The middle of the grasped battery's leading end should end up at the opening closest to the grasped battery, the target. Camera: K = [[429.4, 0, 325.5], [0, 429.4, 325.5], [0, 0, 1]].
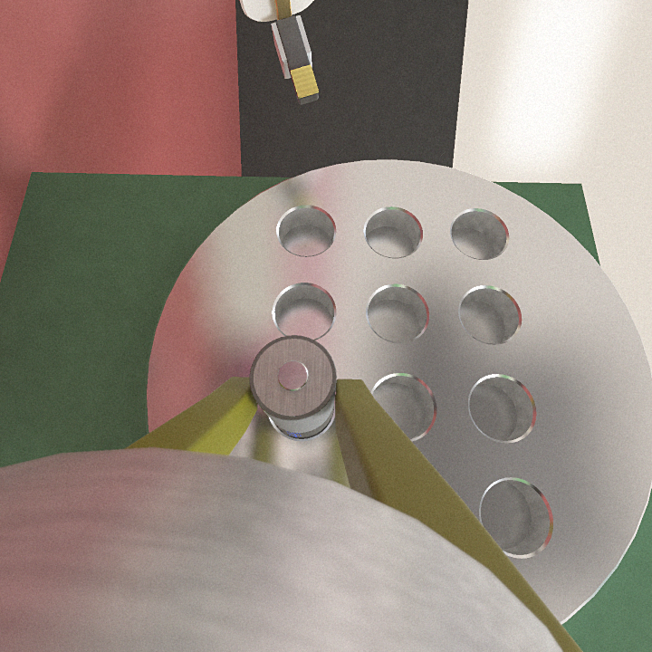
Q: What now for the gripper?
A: It's lined up and straight, so guide it straight in.
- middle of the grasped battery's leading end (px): (301, 404)
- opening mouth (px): (302, 405)
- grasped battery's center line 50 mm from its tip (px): (292, 376)
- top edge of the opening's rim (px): (302, 374)
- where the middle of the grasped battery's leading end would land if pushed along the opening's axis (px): (302, 405)
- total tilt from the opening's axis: 1°
